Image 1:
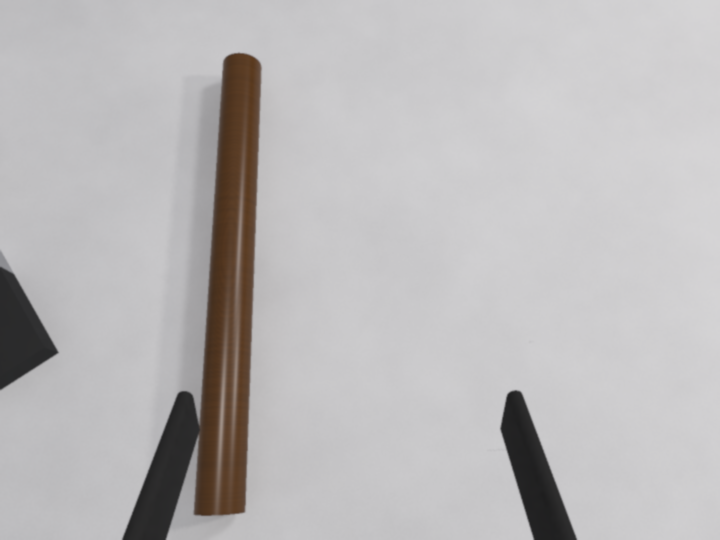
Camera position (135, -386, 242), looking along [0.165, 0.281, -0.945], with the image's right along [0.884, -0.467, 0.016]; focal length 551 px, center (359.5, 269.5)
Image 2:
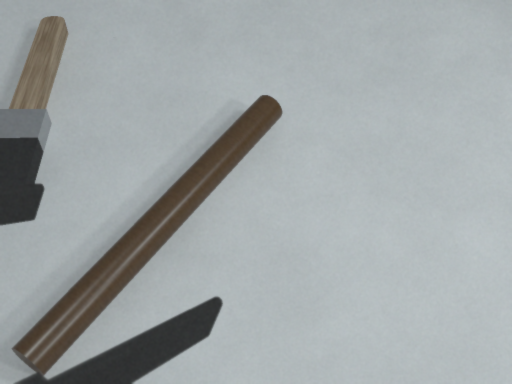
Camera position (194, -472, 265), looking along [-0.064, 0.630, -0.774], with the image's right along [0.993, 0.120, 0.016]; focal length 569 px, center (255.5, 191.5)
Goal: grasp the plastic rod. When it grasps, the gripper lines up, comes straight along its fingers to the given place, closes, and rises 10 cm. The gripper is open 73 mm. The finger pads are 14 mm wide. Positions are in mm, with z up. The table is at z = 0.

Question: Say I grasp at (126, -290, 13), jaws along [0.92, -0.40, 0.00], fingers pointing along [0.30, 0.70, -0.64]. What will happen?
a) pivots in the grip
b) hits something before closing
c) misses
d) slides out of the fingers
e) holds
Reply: e
